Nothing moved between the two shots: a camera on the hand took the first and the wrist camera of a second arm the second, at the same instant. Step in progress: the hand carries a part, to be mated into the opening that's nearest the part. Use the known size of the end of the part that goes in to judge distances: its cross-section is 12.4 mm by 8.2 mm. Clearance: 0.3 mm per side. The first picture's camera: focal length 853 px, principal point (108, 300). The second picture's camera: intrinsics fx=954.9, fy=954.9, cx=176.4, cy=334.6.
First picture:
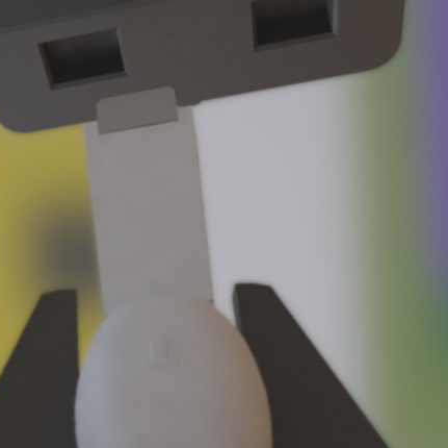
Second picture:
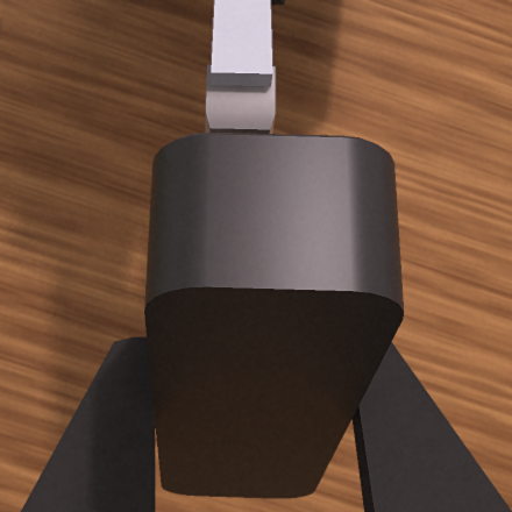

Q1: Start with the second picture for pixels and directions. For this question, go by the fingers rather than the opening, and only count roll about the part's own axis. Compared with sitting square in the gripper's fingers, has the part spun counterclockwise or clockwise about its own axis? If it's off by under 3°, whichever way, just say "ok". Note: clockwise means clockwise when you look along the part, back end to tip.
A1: Counterclockwise
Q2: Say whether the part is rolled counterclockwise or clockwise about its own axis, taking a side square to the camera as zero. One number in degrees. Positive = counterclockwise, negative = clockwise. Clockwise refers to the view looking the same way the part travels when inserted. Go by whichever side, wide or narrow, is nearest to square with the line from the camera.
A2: +2.4
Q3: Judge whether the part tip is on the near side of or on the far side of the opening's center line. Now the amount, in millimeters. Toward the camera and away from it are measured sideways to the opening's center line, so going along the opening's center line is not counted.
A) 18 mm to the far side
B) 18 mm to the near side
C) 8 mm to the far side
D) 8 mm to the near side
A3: C
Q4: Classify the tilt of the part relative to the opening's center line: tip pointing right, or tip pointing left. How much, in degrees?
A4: 0.0°
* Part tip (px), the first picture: (138, 110)
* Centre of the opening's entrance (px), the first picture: (84, 60)
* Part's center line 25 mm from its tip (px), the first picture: (150, 221)
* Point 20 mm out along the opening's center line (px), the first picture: (87, 135)
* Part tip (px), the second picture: (237, 154)
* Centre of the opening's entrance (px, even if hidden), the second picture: (236, 231)
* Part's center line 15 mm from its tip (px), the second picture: (239, 56)
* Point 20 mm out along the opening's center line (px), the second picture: (238, 81)
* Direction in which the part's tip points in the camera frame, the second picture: [-0.04, 0.92, -0.39]
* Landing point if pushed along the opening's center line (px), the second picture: (236, 267)
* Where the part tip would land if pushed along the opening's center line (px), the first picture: (132, 52)
